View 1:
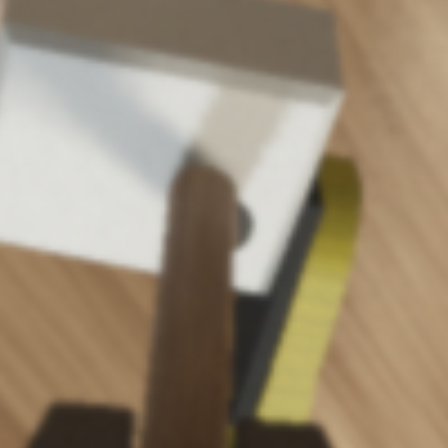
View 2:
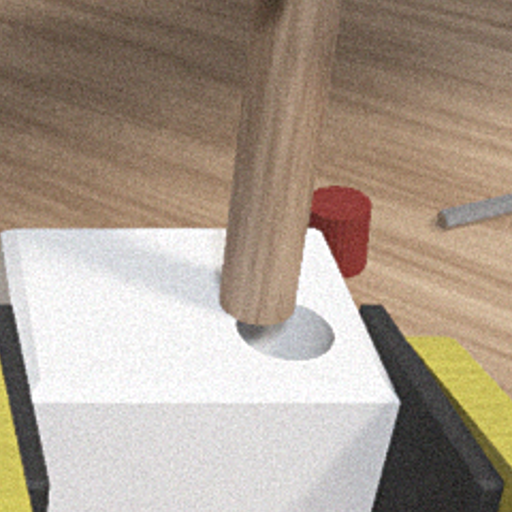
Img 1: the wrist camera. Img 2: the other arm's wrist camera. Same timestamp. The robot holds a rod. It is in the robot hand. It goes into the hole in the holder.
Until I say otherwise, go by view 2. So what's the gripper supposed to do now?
Swing the rod's tail end 2° right, pivoting on its tip. Shift the rod 2.9 mm right and 3.0 mm towards the camera. Then slide it straight in.
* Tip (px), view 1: (202, 194)
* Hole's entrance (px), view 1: (210, 225)
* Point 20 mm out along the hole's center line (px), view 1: (209, 366)
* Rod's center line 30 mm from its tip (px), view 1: (185, 415)
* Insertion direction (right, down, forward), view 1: [0.12, -0.62, 0.77]
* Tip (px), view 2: (256, 302)
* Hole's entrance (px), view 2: (284, 329)
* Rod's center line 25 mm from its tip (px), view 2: (288, 64)
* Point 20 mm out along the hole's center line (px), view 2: (323, 141)
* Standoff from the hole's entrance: 0.2 mm
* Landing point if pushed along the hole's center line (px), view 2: (256, 304)
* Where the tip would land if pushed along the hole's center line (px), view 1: (202, 192)
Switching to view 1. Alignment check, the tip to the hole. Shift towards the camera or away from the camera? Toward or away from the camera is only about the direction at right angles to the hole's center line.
Away
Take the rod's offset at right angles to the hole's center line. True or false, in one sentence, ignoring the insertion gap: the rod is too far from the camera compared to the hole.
False, it is not too far from the camera.
